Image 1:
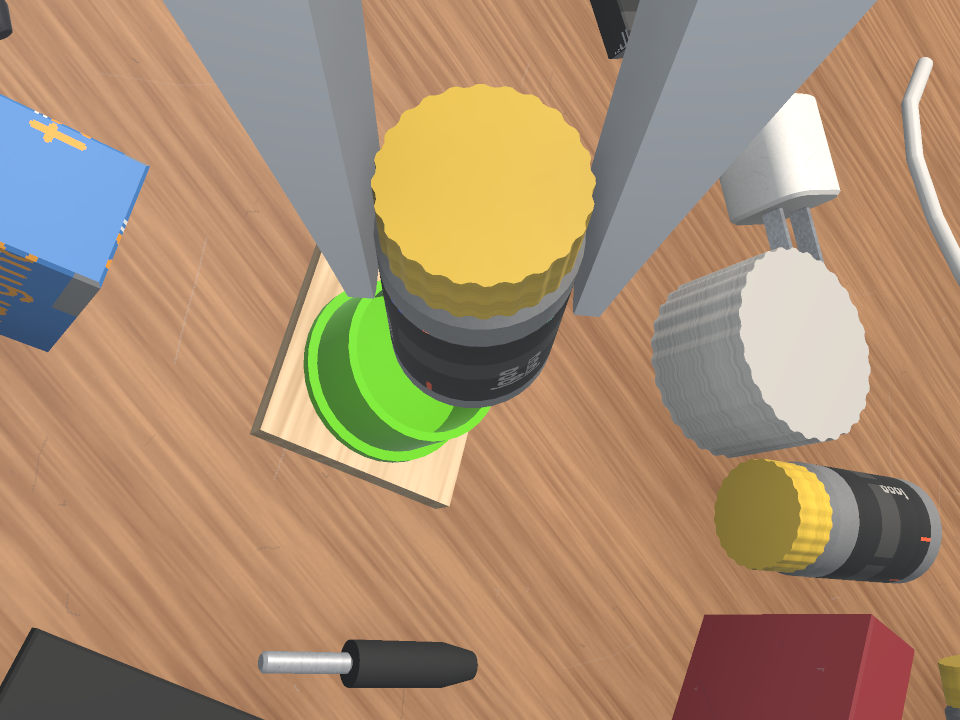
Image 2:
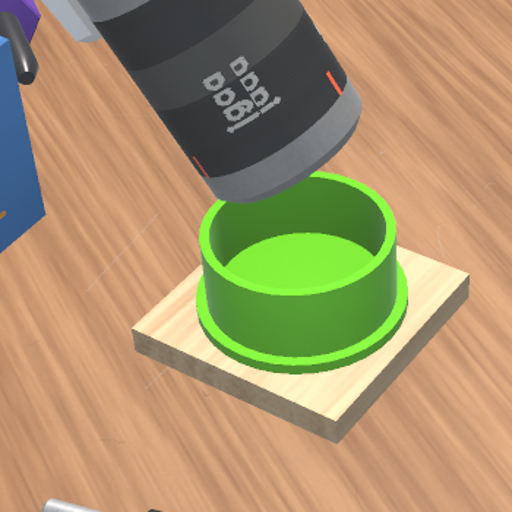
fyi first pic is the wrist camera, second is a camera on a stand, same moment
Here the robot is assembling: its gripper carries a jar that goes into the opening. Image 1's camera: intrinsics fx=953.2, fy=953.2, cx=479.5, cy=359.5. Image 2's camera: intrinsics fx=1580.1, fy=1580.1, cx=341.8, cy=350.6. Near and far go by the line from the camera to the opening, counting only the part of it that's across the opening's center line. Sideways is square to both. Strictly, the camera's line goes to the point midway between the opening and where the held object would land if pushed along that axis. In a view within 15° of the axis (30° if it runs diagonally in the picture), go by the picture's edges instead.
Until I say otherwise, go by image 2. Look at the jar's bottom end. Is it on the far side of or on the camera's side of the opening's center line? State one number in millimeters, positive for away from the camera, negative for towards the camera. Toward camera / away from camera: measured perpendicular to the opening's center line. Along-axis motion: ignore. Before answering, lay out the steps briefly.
Image 2: leading end at (293, 155), opening at (297, 230)
Image 1: leading end at (471, 333), opening at (428, 354)
Let g be the gap along the axis, d the offset away from image 2's camera, and s the offset to the right in image 2
s ≈ 0.2 mm
In image 2 it looks 12.7 mm out along the axis: 0.78 g + 0.63 d = 12.7
In image 1 it looks -0.4 mm across the axis (down is positive): -0.99 d + 0.12 s = -0.4
Solving: g = 15.9 mm, d = 0.4 mm
Final answer: 0.4

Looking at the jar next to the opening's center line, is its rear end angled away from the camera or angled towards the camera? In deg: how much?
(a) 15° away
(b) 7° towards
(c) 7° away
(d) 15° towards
a

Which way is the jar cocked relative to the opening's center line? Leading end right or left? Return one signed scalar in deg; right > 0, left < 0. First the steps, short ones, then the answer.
Leading end at (293, 155)
20 mm back along its center line: (228, 58)
If it were straight, that would be at (286, 54)
The difference has a component of 58.1 px left
At about 6.16 px/mm, that's 58.1 / 6.16 = 9.4 mm
Its rear end leans asin(9.4 / 20) = 28° that way, so its leading end points right
Final answer: 28
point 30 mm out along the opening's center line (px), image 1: (515, 316)
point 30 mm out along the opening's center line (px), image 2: (287, 87)
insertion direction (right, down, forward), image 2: [0.04, 0.73, 0.69]
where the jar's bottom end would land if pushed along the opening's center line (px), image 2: (298, 228)
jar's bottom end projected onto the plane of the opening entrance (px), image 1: (428, 352)
